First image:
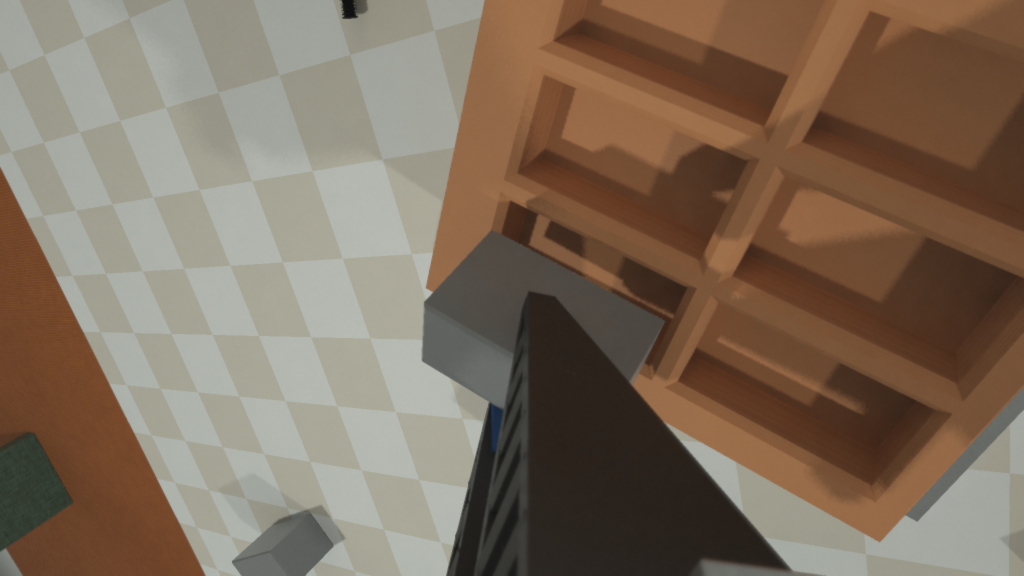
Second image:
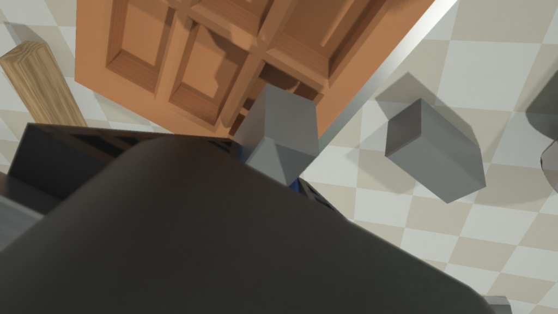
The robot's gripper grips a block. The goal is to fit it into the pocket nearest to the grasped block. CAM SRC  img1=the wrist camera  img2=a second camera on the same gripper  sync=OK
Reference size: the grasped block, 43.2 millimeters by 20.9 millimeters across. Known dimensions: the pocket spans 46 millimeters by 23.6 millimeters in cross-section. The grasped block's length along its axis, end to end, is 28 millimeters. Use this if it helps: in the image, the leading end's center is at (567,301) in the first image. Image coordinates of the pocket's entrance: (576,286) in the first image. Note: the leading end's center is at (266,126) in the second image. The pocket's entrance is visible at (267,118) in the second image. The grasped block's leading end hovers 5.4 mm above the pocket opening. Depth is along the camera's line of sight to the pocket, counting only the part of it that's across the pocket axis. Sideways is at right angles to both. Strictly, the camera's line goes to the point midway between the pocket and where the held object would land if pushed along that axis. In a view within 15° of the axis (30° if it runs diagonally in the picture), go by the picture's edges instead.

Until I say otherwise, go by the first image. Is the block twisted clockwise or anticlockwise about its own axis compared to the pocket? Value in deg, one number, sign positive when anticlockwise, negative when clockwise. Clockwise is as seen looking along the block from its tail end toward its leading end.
-2
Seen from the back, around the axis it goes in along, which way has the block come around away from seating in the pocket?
Clockwise
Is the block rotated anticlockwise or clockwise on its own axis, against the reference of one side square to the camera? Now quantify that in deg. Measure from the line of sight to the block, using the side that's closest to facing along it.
anticlockwise, 12°
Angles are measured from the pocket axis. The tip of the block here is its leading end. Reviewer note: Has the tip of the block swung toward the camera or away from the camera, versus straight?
The tip has swung 15° toward the camera.
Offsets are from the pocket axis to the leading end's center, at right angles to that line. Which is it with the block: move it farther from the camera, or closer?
Move it closer to the camera, 0.8 mm.
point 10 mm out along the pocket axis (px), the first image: (558,304)
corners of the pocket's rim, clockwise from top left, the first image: (506,202), (684,291), (647,370), (484,282)
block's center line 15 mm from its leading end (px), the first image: (535,344)
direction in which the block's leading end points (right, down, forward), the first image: [0.51, -0.62, 0.60]
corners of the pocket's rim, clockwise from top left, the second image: (264,64), (317,95), (270,160), (226,136)
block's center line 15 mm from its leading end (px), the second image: (266,154)
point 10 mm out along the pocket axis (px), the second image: (260,133)
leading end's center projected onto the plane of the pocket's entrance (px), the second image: (270,118)
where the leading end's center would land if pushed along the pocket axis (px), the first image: (577,291)
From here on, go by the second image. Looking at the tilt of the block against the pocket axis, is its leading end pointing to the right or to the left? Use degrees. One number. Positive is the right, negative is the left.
-16
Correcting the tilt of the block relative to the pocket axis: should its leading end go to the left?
no
